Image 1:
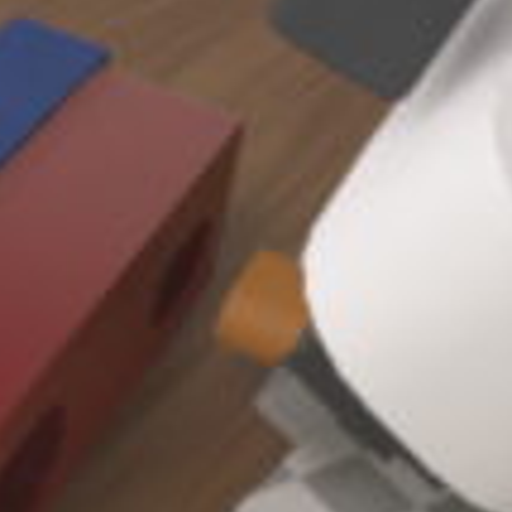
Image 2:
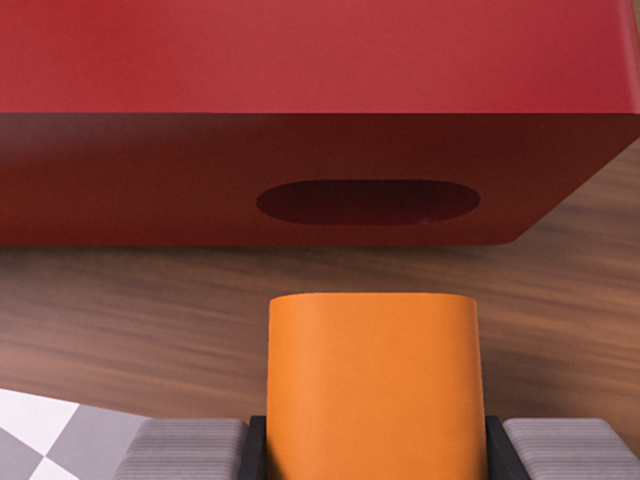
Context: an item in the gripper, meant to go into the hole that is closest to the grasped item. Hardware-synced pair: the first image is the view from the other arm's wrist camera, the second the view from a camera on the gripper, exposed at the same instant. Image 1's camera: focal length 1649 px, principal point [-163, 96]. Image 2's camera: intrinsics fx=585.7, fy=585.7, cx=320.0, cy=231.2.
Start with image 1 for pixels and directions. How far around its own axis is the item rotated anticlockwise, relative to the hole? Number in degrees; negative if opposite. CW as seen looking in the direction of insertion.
0
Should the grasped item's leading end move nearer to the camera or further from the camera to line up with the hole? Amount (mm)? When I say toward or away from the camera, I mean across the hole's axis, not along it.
0.3 mm nearer
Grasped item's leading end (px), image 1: [240, 295]
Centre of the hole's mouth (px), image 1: [181, 271]
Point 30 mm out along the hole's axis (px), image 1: [334, 335]
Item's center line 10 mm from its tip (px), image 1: [291, 317]
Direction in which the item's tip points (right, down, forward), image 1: [-0.83, -0.34, 0.44]
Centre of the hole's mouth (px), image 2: [367, 205]
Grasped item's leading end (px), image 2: [371, 303]
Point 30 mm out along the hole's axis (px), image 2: [373, 475]
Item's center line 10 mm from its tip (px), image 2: [373, 394]
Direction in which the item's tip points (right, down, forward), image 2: [0.00, -0.96, 0.28]
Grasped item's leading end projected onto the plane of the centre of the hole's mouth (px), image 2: [369, 205]
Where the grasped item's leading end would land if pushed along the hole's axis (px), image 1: [181, 271]
